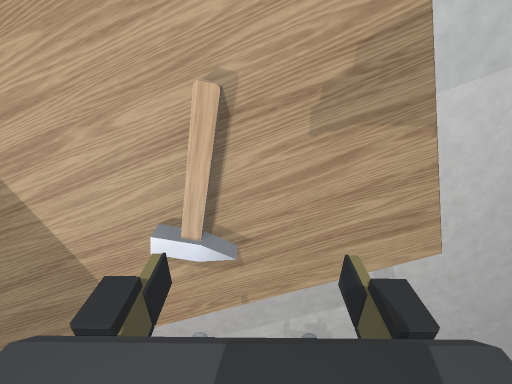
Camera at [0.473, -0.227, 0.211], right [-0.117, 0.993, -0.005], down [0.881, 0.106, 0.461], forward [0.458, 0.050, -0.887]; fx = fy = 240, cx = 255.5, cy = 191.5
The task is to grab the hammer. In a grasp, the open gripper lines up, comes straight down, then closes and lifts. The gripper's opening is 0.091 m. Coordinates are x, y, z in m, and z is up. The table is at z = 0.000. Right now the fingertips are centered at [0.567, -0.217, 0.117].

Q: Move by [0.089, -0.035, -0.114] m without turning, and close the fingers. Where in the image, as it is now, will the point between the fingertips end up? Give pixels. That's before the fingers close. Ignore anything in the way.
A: [215, 248]

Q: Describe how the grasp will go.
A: A finger hits the hammer on the way in.

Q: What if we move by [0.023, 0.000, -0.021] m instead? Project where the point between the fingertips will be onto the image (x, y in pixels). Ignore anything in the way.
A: [251, 271]

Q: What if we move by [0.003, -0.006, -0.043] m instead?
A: [246, 225]

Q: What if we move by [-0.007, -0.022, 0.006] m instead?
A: [213, 263]

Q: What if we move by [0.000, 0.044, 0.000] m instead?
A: [336, 276]
